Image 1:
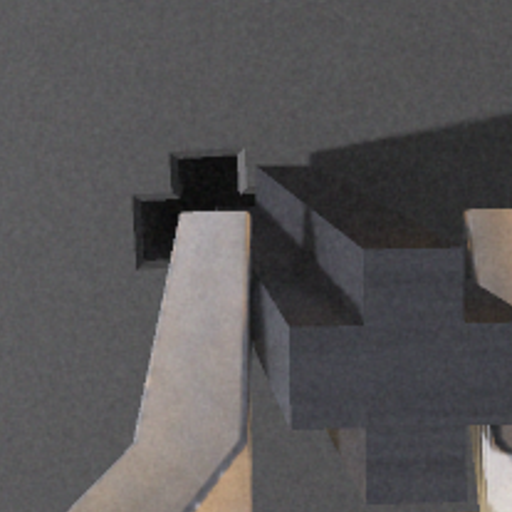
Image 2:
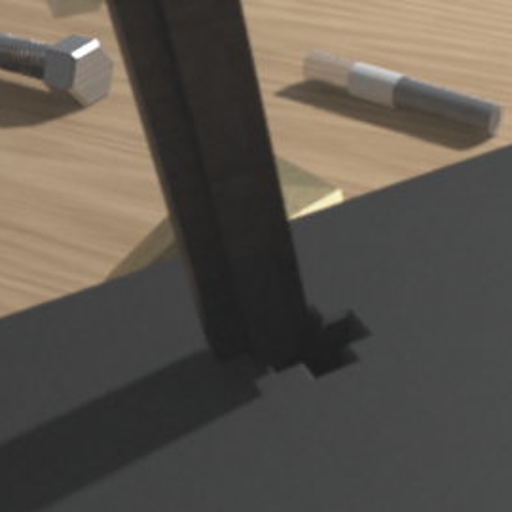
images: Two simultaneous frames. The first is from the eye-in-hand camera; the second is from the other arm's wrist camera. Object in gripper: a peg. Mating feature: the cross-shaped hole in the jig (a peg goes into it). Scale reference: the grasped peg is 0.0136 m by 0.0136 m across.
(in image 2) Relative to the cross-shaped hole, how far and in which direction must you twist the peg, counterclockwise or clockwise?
Twist it 3° counterclockwise.
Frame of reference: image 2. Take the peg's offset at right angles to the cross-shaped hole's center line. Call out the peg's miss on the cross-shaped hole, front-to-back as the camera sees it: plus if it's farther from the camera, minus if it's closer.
-1.7 mm
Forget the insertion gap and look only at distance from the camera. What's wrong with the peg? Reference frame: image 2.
Too close to the camera.
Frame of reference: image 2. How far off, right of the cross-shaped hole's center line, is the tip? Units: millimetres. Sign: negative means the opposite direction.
-7.1
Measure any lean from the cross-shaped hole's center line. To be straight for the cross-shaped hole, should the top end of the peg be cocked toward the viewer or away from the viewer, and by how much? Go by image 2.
Away from the viewer, 2°
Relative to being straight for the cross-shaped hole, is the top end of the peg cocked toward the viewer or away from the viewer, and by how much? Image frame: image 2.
Toward the viewer, 2°
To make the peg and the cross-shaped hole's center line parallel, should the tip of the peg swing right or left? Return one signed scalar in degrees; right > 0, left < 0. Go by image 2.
-3
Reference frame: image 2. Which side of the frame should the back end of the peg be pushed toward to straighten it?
Right
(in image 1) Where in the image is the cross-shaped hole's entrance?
(211, 227)
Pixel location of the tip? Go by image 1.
(283, 233)
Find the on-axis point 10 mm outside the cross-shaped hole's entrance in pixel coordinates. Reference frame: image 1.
(210, 238)
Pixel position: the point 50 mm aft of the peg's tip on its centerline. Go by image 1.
(343, 298)
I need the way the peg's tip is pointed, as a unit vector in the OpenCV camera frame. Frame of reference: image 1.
[-0.07, 0.04, 1.00]
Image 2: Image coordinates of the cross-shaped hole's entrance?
(312, 340)
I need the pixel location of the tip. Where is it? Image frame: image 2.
(259, 334)
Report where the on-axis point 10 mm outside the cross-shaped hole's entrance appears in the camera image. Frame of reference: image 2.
(303, 285)
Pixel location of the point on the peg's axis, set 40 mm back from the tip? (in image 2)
(195, 86)
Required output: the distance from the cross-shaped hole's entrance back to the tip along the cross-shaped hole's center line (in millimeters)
4.0 mm
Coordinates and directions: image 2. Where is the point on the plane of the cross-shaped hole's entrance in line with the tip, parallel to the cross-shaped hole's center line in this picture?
(263, 356)
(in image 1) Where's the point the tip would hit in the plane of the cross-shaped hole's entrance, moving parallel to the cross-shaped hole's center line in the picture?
(282, 229)
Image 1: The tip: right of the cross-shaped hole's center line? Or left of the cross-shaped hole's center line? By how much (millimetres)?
Right, 7.3 mm
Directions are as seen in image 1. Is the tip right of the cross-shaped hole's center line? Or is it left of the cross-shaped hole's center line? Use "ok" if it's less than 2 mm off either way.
Right
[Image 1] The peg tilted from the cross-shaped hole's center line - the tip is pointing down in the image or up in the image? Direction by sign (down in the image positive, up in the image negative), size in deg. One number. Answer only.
1
